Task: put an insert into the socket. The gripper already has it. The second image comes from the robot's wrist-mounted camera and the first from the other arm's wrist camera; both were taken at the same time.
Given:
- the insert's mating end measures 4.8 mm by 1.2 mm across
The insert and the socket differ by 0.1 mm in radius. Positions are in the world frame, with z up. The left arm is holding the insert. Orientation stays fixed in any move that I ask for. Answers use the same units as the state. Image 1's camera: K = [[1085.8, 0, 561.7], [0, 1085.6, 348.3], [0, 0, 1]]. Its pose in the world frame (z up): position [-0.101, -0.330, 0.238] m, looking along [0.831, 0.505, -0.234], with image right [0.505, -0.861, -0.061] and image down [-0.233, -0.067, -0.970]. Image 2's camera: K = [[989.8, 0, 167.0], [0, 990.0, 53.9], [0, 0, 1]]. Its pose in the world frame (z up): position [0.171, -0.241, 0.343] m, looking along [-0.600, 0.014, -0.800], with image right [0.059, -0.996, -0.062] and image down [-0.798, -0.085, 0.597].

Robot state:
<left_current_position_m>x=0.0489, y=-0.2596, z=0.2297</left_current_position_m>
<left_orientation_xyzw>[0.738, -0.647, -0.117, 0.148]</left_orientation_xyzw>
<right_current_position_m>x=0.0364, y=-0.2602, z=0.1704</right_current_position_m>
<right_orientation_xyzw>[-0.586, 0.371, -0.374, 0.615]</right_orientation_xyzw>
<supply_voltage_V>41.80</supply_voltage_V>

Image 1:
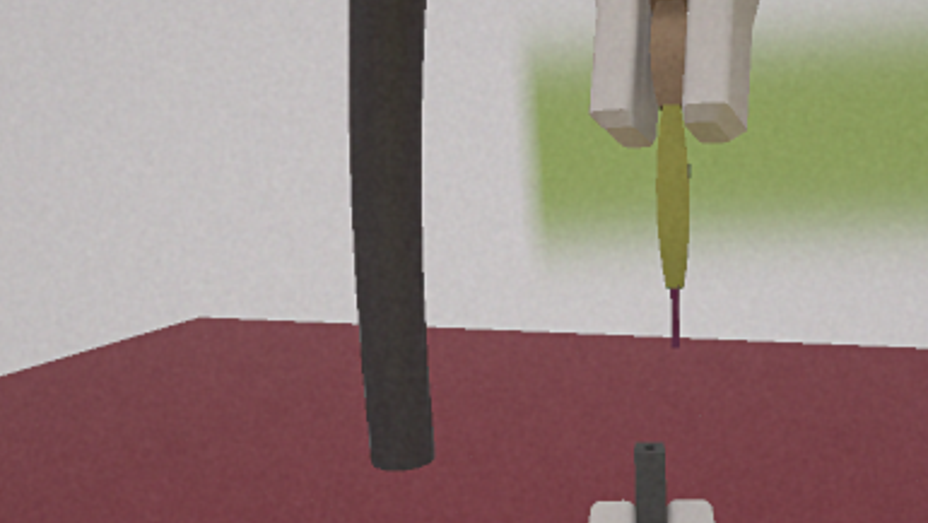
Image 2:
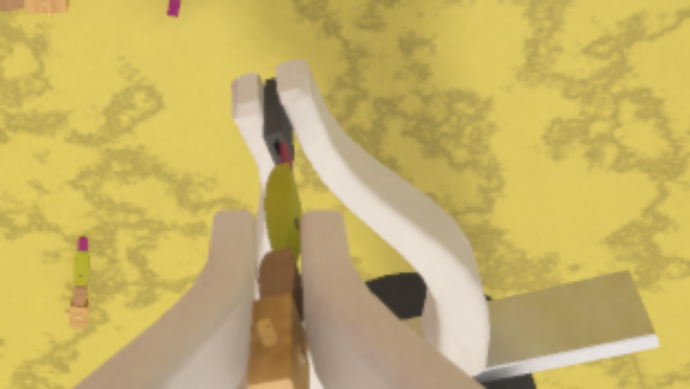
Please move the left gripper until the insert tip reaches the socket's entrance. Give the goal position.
x=0.0381, y=-0.2599, z=0.2177

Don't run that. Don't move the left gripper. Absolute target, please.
x=0.0489, y=-0.2596, z=0.2297
